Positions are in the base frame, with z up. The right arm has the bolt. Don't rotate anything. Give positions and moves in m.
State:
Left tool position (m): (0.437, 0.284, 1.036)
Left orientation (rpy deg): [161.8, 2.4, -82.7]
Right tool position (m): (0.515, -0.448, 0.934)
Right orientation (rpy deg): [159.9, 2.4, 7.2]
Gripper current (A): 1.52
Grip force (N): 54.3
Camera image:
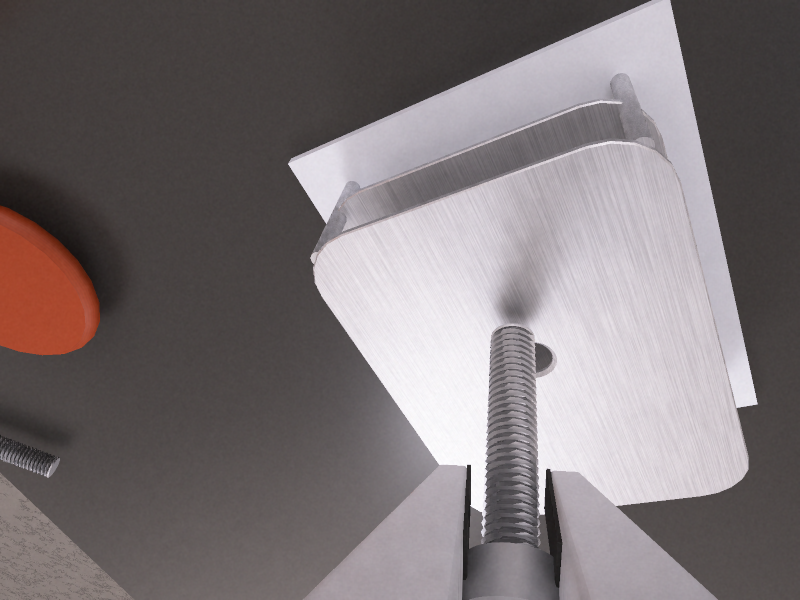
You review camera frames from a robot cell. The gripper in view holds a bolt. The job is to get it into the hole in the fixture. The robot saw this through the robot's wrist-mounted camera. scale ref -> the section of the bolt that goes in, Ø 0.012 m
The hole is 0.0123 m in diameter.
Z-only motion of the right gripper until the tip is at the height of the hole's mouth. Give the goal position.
(0.515, -0.448, 0.930)
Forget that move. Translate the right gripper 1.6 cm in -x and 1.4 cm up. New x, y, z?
(0.499, -0.448, 0.948)
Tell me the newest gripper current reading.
1.52 A
